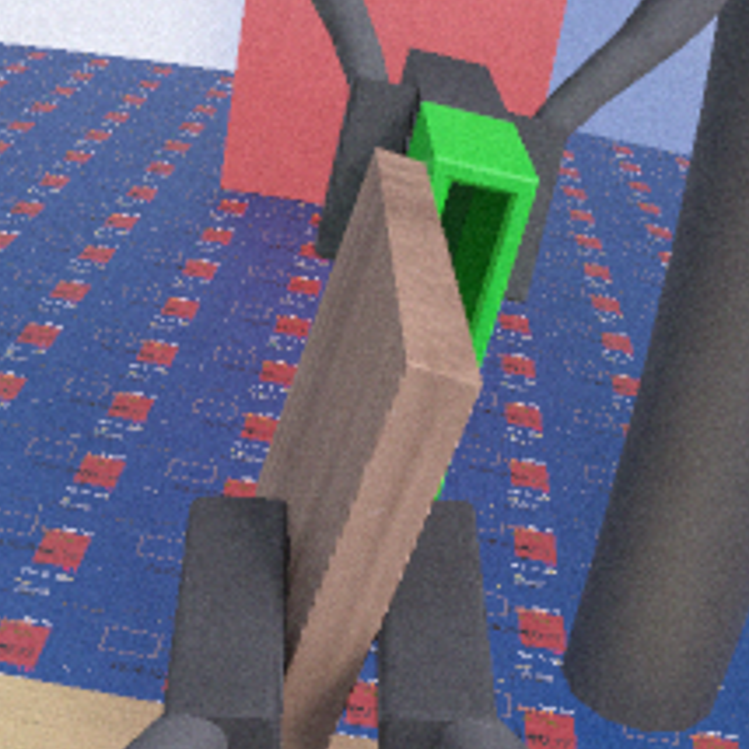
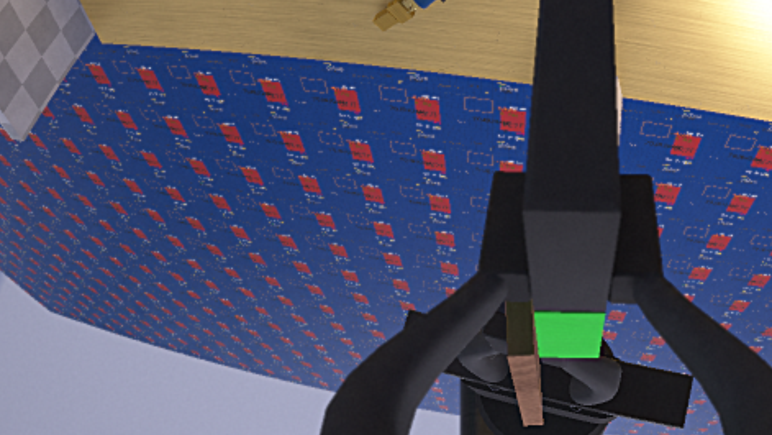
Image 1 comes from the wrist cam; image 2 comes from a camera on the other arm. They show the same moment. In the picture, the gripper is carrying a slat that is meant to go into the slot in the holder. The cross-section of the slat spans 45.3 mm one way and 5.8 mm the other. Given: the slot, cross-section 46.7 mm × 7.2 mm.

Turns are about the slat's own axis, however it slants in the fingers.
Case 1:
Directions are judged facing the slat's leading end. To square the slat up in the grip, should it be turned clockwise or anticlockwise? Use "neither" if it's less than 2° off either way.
clockwise
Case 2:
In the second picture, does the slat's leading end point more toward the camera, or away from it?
toward
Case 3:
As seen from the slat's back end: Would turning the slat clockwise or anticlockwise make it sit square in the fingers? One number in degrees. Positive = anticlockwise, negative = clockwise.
18
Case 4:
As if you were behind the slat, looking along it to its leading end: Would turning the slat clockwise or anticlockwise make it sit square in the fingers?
anticlockwise
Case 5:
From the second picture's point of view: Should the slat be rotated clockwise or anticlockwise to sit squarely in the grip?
clockwise
